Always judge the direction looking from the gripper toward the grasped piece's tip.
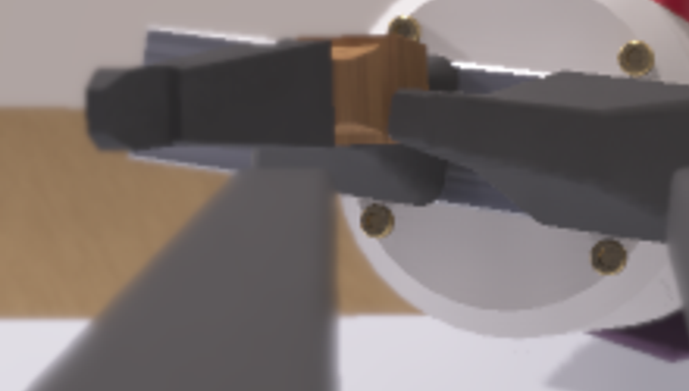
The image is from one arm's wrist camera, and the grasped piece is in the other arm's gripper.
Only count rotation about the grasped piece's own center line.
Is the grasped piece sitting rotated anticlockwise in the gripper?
No
